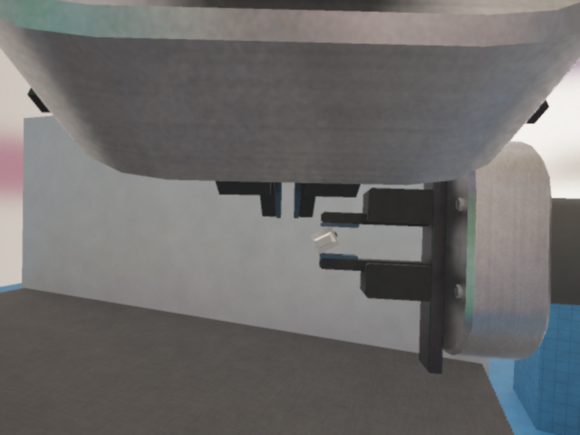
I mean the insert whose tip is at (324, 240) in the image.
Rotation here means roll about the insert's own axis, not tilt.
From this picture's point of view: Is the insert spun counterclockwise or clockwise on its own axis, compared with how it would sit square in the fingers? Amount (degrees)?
counterclockwise, 28 deg
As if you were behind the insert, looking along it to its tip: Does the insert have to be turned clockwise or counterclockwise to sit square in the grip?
counterclockwise
